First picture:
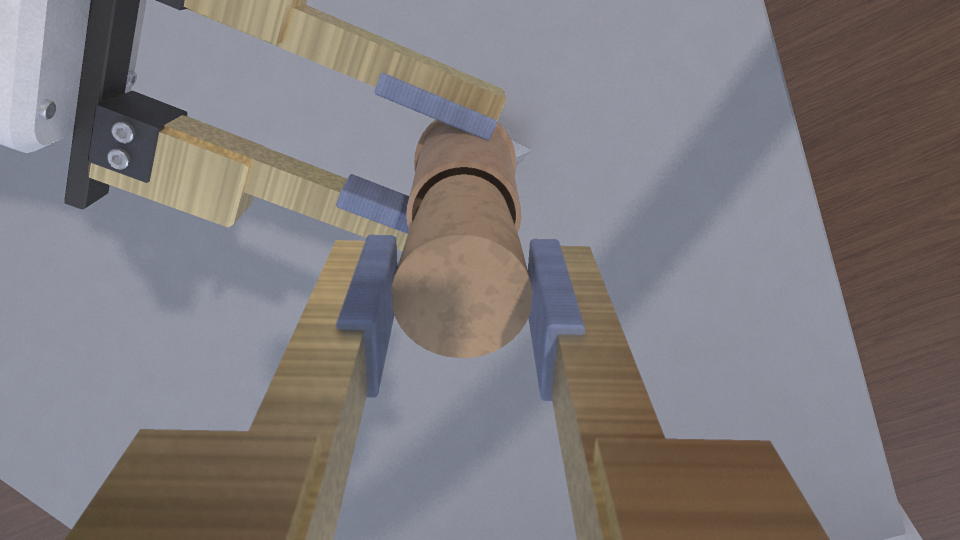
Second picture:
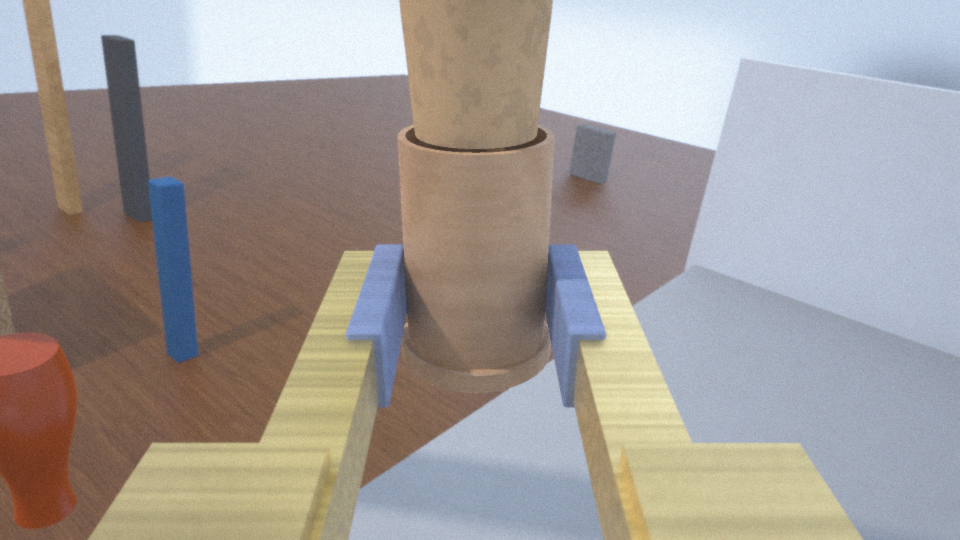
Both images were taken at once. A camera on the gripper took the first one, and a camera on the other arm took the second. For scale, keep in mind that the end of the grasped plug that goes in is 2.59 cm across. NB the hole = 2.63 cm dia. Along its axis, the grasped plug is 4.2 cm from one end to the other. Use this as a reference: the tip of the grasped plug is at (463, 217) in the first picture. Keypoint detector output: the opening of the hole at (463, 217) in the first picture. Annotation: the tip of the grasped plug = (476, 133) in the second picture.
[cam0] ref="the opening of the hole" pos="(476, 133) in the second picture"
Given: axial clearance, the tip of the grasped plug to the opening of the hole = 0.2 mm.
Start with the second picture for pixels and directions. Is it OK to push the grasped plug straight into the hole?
Yes. It's lined up and straight, so guide it straight in.
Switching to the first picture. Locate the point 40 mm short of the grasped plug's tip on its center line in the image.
(461, 295)
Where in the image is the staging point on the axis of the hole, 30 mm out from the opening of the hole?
(462, 271)
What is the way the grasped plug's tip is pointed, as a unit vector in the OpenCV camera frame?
[-0.01, -0.45, 0.89]
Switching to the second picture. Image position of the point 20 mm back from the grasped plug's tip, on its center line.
(476, 17)
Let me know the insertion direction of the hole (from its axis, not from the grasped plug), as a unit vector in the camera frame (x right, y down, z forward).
[0.00, 0.90, 0.43]
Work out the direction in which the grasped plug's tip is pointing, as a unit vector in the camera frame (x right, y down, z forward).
[0.00, 0.90, 0.43]
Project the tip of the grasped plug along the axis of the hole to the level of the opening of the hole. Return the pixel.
(476, 133)
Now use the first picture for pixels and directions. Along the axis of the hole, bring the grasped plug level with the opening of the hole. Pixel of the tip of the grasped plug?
(463, 217)
